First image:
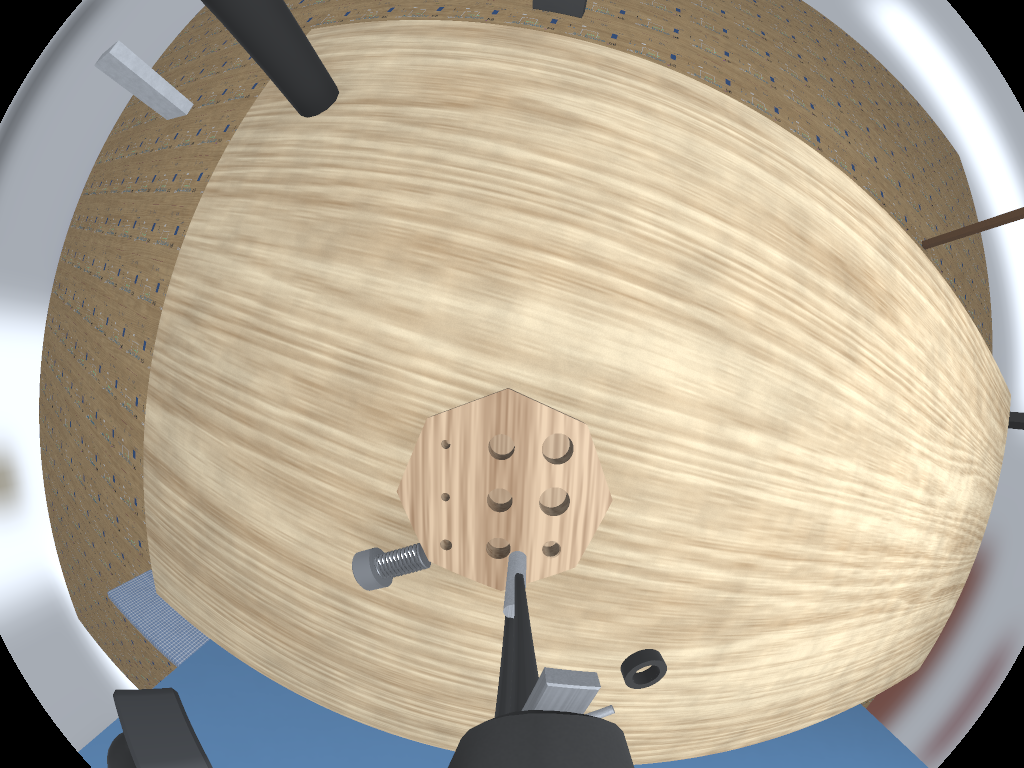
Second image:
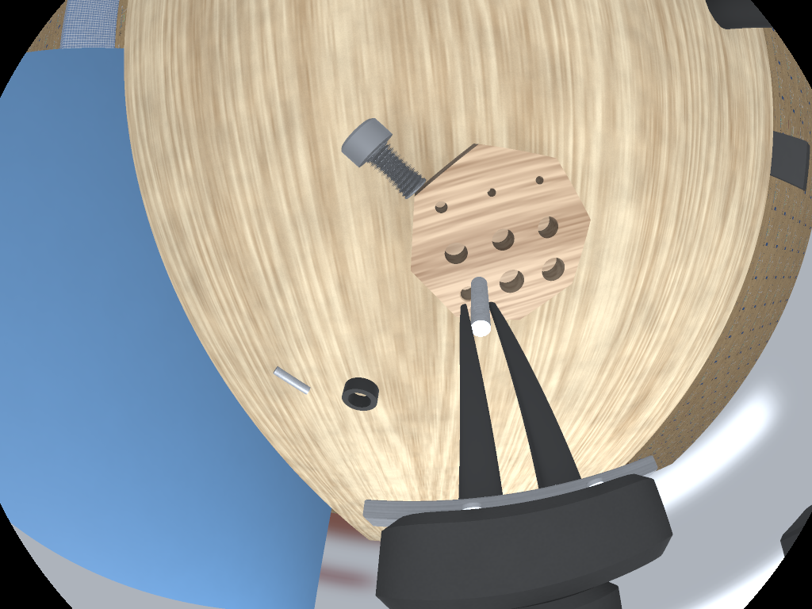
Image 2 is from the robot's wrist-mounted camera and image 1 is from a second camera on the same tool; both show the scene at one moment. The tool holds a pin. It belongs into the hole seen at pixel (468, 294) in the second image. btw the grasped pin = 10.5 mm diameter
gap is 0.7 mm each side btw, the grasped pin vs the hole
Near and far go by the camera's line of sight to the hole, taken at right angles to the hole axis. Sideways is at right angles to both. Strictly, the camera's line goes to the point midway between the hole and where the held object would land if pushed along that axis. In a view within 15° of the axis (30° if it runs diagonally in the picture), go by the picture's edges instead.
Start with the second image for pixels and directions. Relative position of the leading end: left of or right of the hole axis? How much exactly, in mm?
Right, 9.3 mm

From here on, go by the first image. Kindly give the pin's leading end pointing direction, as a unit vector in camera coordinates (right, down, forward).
[0.04, -0.14, 0.99]

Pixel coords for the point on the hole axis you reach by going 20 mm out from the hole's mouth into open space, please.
(554,564)

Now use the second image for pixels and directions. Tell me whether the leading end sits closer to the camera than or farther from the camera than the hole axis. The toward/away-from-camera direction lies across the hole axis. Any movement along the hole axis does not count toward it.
Closer

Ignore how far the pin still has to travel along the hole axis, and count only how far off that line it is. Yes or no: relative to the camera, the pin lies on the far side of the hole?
No

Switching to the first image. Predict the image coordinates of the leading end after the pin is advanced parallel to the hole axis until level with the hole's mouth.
(517,537)

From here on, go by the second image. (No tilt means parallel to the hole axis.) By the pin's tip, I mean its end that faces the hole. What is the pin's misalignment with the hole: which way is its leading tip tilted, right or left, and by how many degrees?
Right, 8.2 degrees

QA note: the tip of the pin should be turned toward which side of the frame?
Left

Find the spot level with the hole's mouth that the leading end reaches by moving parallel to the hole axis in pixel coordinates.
(472,264)

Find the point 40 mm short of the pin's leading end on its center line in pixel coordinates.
(480,321)

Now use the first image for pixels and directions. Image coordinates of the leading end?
(517,557)

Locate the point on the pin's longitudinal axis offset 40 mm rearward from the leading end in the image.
(514,603)

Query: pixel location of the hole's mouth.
(551,549)

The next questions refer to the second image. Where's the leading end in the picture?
(479,283)
